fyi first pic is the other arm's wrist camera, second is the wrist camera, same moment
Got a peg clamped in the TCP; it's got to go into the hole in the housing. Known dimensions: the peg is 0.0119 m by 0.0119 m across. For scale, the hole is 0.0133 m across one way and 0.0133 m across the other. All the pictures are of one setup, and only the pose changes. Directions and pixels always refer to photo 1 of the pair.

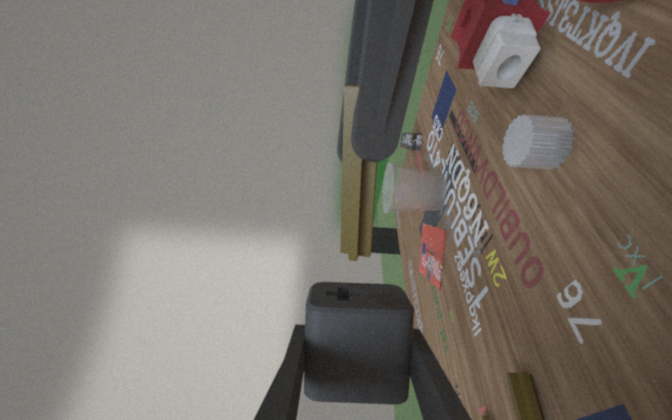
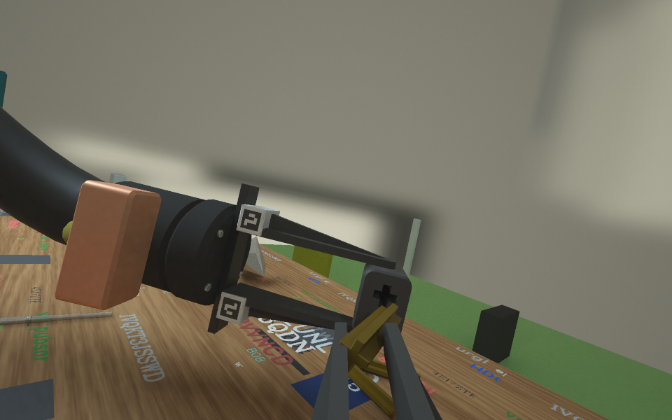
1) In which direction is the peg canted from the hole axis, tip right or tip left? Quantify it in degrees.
0.1° right

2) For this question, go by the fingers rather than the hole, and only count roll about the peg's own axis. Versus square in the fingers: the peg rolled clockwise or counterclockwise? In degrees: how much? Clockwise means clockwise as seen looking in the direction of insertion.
29.2° clockwise

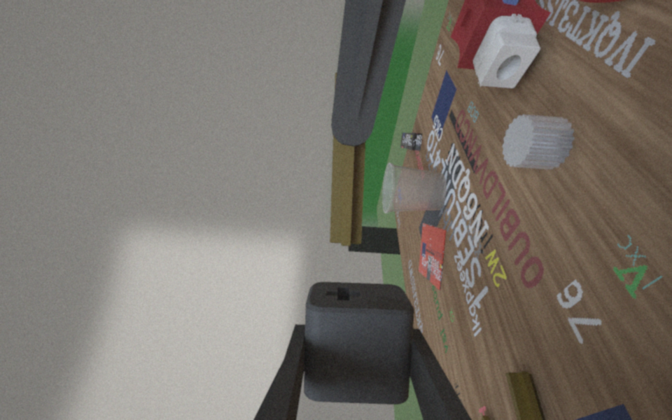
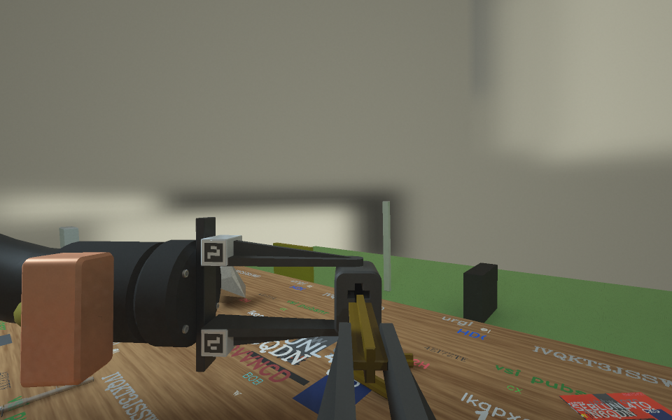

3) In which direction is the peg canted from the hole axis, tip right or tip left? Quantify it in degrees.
0.0°

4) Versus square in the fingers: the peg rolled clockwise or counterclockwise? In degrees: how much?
0.0°

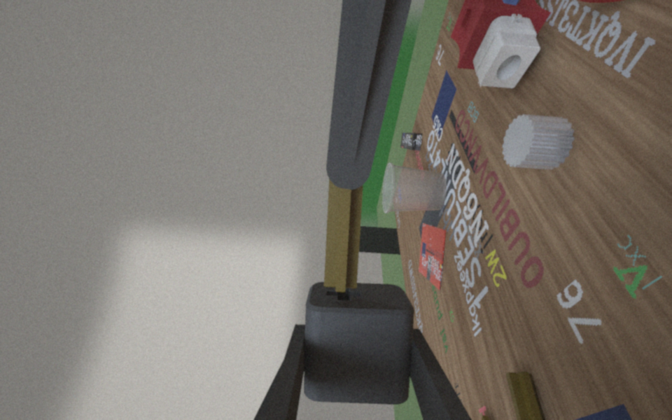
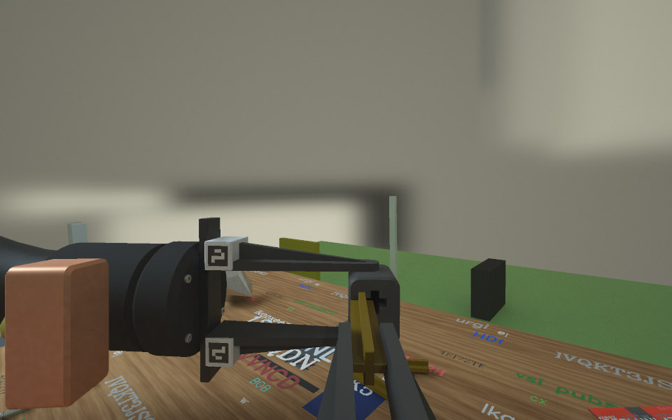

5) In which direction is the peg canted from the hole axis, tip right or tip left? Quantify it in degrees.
1.1° left

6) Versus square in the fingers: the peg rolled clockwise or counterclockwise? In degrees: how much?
0.0°

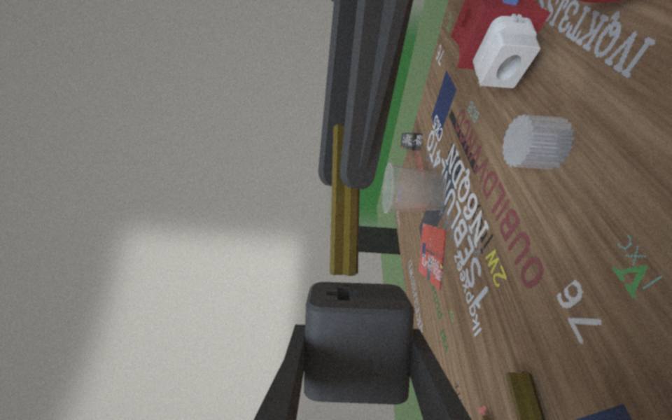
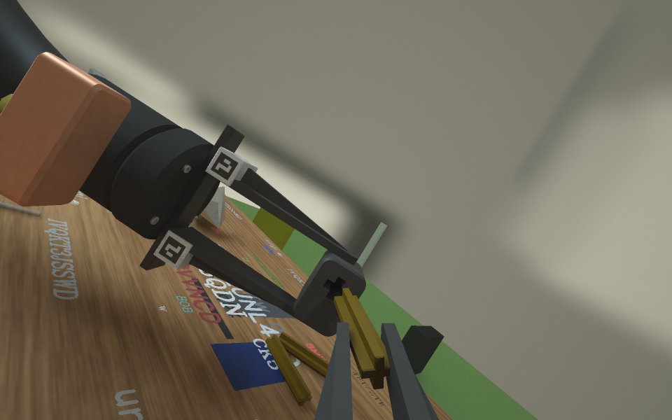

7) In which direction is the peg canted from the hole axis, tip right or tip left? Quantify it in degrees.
0.9° right

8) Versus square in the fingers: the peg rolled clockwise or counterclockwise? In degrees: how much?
0.5° clockwise
